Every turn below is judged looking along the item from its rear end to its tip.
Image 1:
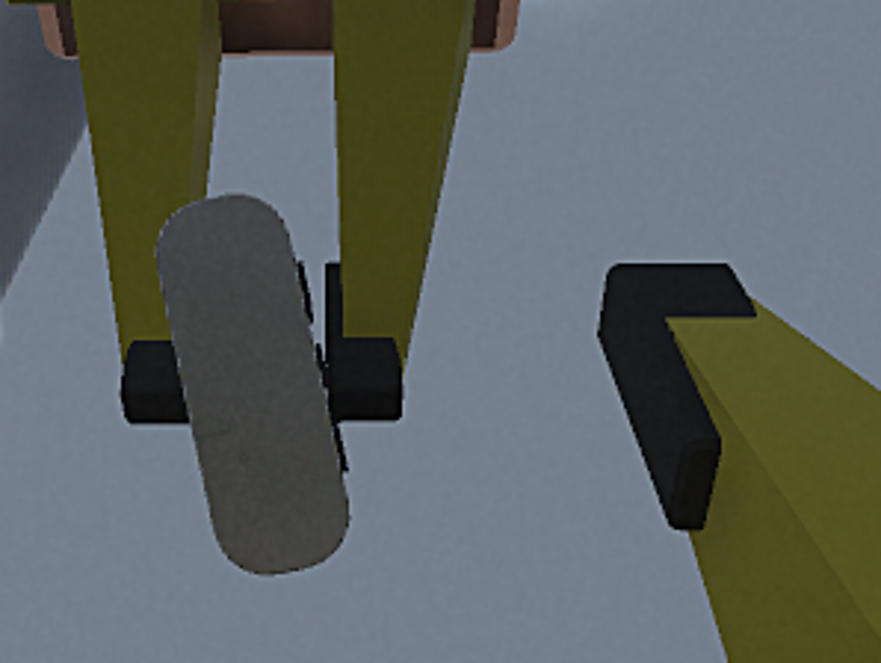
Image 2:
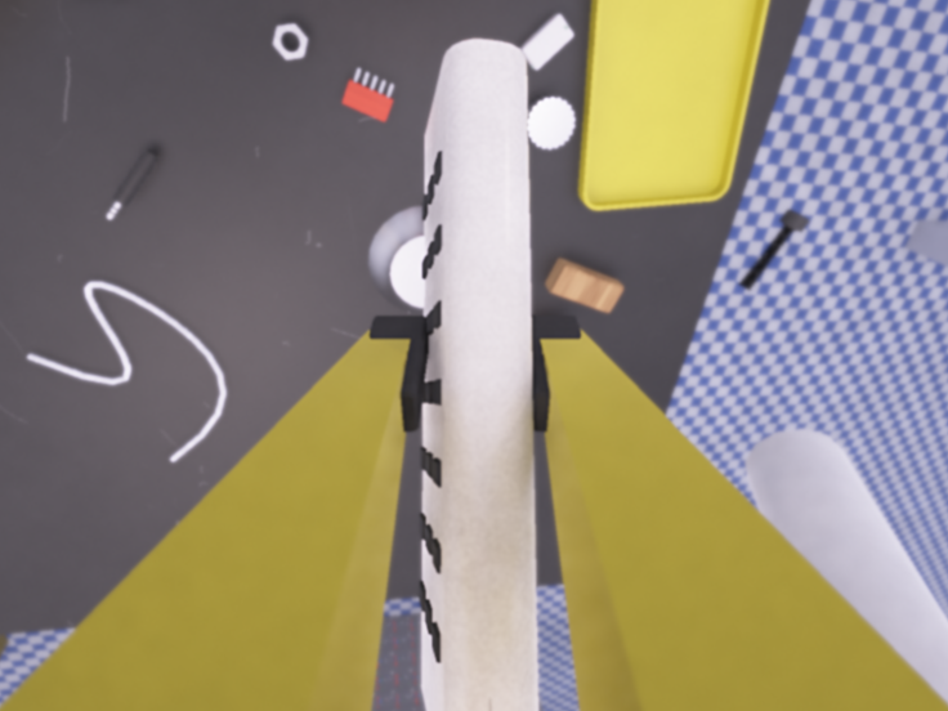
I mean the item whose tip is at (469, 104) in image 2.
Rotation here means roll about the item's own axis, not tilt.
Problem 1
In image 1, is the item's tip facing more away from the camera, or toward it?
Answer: toward
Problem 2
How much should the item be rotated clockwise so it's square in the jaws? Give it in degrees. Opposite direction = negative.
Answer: -12
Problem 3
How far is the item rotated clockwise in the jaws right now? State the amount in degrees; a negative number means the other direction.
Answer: 12
